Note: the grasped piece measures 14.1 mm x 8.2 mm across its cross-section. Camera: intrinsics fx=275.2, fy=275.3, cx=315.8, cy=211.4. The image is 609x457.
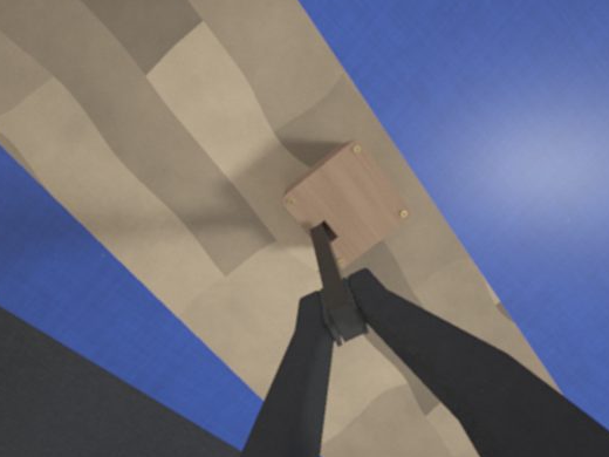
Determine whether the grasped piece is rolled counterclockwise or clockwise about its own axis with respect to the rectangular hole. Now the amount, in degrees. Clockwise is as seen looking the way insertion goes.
Clockwise, 13 degrees
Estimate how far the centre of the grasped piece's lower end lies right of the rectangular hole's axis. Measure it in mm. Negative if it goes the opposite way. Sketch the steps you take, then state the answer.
Leading end at [319, 235], rectangular hole at [326, 232]
Gap along the axis ≈ 4.6 mm
Pushed straight in, it lands at [319, 233]
Its miss has a component of 6.5 px left
Scale that way ≈ 1.54 px/mm
Offset = 6.5 / 1.54 = 4.2 mm
So: -4.2
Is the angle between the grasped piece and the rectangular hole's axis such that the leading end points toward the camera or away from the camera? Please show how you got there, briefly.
If it were straight, the grasped piece would be seen about 17° from end-on
It's seen about 23° from end-on
Its tail end leans 23 - 17 = 6° away from the camera, so its leading end points toward the camera
So: Toward
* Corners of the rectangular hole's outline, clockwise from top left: [313, 228], [324, 220], [338, 237], [327, 245]
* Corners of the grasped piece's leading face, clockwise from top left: [309, 229], [321, 223], [330, 241], [318, 247]
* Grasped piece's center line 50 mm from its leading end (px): [332, 276]
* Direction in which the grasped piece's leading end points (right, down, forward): [-0.10, -0.29, 0.95]
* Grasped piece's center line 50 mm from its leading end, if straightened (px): [328, 267]
